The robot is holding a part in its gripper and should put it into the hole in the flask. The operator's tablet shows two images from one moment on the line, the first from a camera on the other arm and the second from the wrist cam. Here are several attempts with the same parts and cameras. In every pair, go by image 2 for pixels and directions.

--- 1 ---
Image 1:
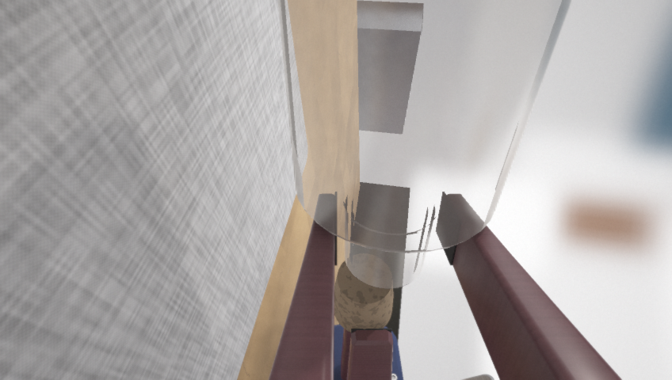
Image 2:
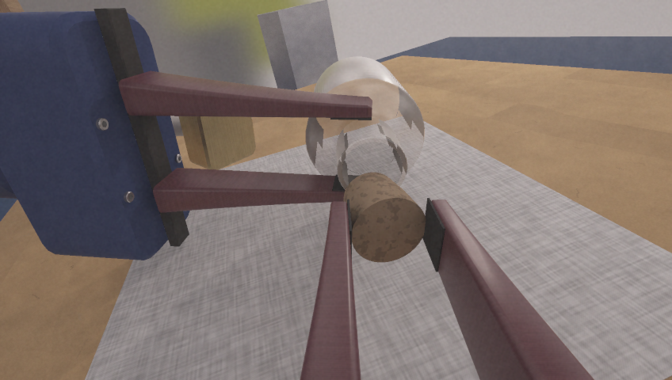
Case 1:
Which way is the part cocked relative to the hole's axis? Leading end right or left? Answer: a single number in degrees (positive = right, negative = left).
-10
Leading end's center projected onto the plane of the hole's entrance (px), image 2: [367, 184]
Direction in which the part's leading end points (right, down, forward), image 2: [-0.18, -0.45, 0.87]
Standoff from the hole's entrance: 9.3 mm

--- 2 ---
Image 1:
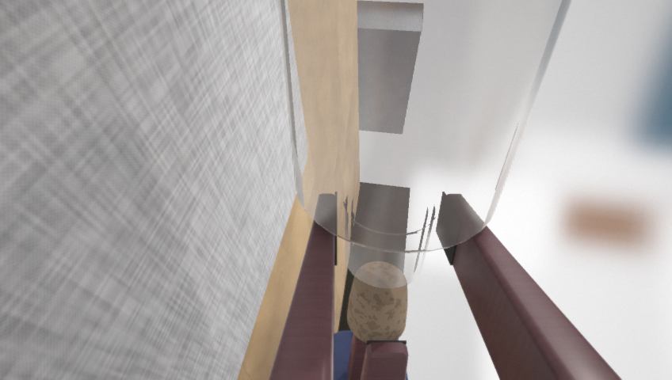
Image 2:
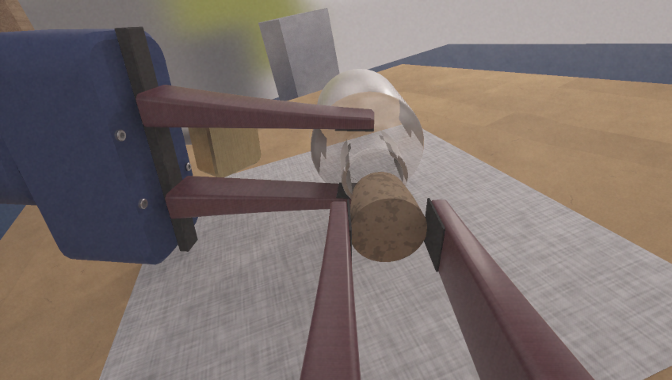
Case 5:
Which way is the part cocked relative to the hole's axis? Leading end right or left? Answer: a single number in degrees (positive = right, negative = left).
0
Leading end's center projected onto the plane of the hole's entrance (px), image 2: [374, 178]
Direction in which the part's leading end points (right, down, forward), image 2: [-0.01, -0.46, 0.89]
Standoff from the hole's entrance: 14.3 mm

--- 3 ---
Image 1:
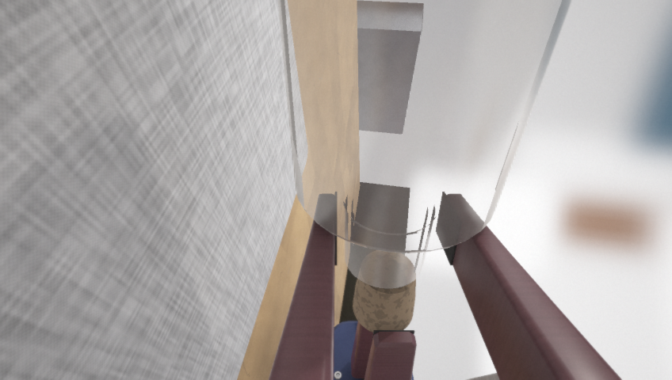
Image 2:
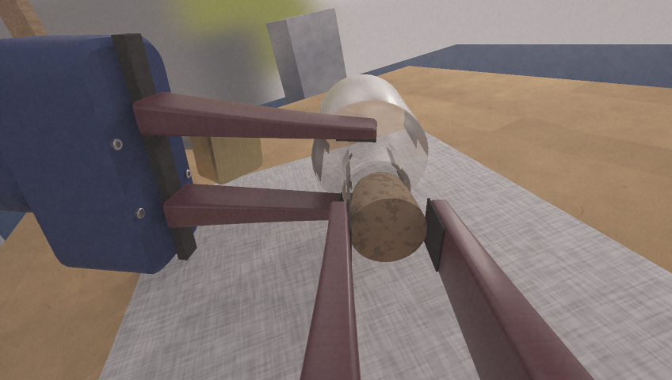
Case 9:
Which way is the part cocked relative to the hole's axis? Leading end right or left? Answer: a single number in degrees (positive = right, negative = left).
-1
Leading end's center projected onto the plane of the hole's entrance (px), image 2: [377, 186]
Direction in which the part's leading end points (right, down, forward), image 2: [-0.01, -0.46, 0.89]
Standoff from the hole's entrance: 7.6 mm

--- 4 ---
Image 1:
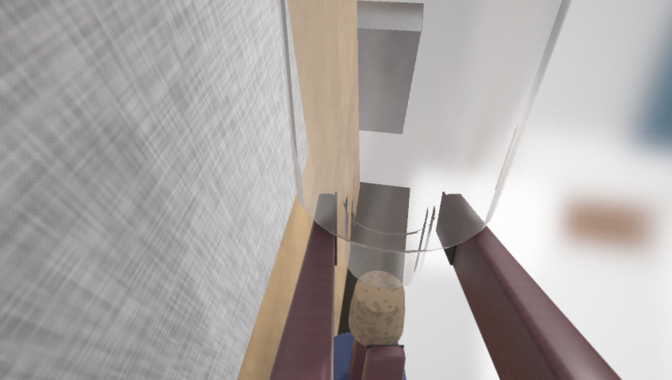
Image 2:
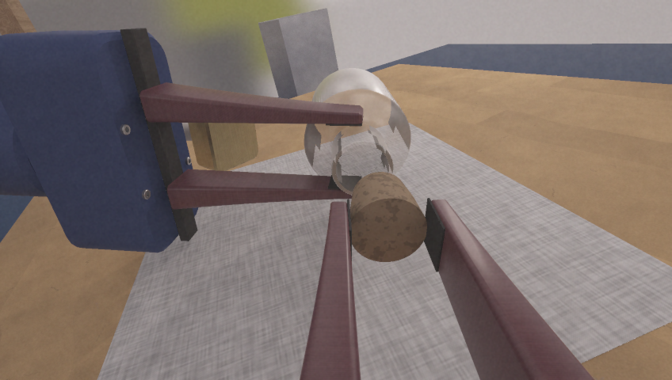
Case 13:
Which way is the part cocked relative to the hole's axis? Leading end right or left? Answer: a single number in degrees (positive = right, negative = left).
0
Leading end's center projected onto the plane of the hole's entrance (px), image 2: [372, 167]
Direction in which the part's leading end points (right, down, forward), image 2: [-0.01, -0.46, 0.89]
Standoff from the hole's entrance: 25.3 mm
